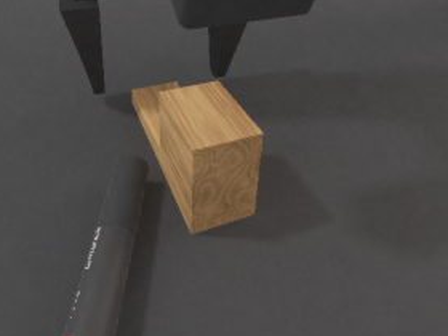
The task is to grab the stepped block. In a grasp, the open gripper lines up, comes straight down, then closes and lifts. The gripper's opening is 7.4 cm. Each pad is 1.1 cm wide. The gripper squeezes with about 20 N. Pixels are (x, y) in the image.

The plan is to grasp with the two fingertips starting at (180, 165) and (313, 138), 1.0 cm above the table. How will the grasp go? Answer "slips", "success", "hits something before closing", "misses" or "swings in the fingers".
hits something before closing
